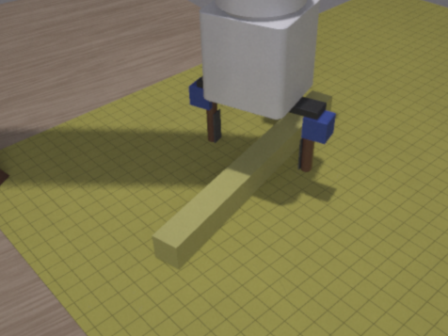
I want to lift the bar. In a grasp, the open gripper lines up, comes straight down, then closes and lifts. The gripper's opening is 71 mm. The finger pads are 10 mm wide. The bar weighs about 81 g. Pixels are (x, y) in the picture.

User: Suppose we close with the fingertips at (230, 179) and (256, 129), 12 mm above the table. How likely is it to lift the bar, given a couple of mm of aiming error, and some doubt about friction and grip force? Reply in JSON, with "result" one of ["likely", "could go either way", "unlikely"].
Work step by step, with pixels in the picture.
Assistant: Way in: a finger hits the bar at (236, 173).
Answer: {"result": "unlikely"}
